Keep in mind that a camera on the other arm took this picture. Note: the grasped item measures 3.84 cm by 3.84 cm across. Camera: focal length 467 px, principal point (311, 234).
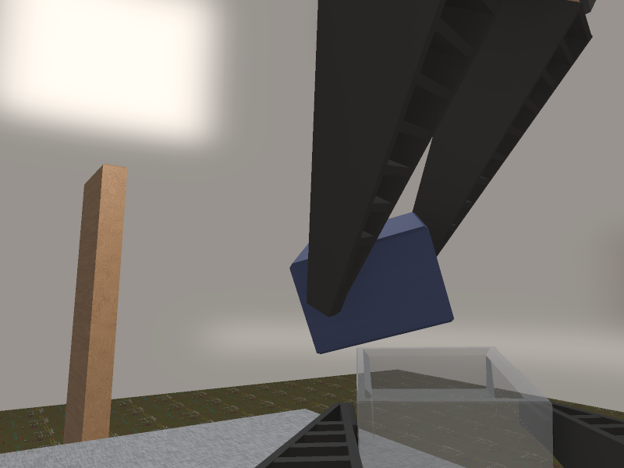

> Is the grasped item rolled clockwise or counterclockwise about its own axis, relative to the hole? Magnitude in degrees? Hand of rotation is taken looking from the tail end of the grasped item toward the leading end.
clockwise, 3 deg
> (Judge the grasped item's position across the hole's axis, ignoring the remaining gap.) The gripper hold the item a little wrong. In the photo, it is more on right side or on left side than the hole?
Left side
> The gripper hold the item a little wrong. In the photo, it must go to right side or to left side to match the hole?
Right side
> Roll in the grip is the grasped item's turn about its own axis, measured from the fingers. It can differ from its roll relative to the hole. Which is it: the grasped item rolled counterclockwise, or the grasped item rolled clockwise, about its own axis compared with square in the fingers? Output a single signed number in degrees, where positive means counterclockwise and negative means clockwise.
26
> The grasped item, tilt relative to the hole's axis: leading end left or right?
right
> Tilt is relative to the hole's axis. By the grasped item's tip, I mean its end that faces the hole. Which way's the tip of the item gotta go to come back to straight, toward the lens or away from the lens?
Toward
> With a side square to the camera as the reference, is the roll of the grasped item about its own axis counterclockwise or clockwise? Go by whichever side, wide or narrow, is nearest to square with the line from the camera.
clockwise
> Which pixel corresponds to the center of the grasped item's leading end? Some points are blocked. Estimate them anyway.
(383, 316)
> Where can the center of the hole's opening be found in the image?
(436, 369)
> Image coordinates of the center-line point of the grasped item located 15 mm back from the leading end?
(369, 271)
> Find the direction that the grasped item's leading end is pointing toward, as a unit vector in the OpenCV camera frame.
[0.30, 0.95, 0.10]
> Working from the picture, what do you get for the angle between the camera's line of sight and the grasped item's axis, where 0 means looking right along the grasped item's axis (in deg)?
72 deg
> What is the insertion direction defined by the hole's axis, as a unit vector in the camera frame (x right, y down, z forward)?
[0.04, 1.00, 0.05]
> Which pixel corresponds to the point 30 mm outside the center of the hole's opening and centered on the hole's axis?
(433, 272)
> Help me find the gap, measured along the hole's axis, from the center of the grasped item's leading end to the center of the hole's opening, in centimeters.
1.64 cm
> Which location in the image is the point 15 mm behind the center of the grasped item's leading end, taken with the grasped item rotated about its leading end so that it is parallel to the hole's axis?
(381, 269)
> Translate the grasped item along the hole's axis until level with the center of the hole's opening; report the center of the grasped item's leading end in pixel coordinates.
(384, 368)
